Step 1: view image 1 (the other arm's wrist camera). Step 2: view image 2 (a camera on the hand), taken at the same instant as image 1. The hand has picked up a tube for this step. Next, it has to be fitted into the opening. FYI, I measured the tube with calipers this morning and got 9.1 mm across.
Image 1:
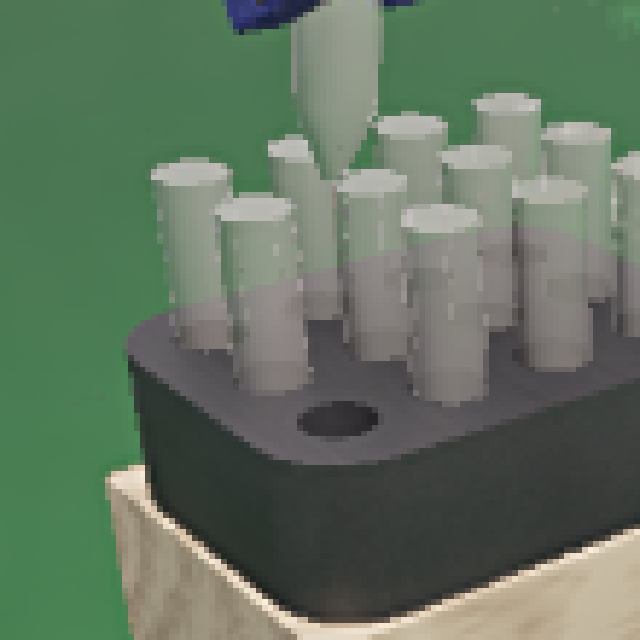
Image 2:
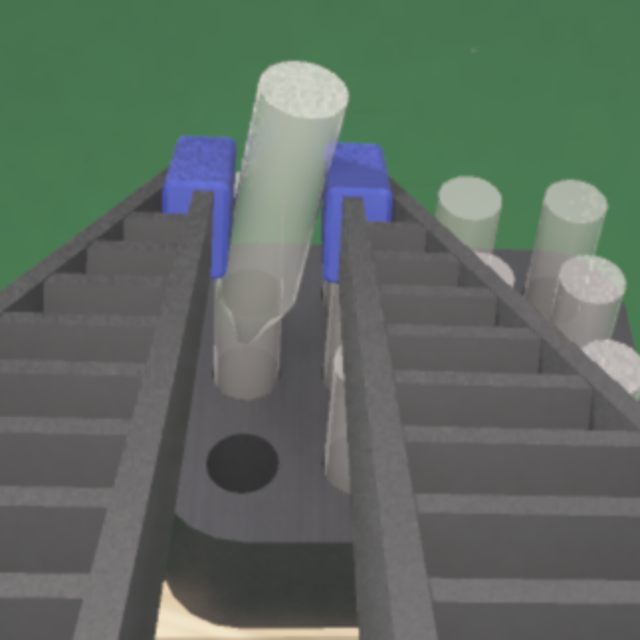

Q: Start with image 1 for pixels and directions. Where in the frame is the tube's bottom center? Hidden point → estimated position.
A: (332, 179)
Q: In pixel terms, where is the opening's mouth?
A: (338, 420)
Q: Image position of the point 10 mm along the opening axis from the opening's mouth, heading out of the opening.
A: (331, 340)
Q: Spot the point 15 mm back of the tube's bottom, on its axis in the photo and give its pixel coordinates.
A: (336, 34)
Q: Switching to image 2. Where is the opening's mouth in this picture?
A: (242, 462)
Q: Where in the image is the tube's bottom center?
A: (245, 336)
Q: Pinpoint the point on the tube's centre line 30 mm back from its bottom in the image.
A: (290, 149)
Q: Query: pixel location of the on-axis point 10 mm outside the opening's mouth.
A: (244, 416)
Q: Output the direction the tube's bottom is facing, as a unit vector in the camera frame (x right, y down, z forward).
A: [-0.24, 0.75, 0.62]
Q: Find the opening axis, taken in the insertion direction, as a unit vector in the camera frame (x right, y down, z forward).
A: [-0.11, 0.76, 0.64]
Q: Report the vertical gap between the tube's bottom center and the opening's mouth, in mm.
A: 30 mm
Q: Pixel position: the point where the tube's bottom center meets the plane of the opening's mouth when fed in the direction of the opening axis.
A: (241, 486)
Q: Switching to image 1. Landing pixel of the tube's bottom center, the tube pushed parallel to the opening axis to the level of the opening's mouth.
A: (354, 431)
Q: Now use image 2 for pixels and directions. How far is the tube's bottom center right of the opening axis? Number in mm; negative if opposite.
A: 0
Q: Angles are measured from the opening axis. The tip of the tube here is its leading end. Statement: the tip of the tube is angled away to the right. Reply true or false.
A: false
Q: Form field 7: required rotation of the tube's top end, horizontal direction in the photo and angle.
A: Left, 8°
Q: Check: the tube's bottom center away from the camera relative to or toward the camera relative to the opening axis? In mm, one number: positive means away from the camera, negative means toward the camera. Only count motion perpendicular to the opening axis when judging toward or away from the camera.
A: -4
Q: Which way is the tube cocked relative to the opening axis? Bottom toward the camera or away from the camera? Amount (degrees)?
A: 0°
